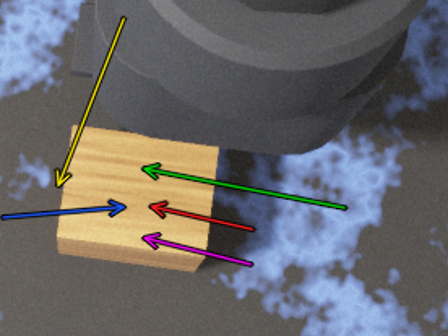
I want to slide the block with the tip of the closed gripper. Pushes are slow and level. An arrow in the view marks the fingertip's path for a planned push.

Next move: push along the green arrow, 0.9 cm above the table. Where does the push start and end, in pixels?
From [345, 207] to [144, 169]

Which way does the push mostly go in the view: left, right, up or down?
left

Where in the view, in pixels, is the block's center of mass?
[135, 201]

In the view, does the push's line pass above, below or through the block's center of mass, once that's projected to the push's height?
Above it

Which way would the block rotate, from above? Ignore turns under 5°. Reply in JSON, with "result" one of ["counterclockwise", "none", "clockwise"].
{"result": "counterclockwise"}
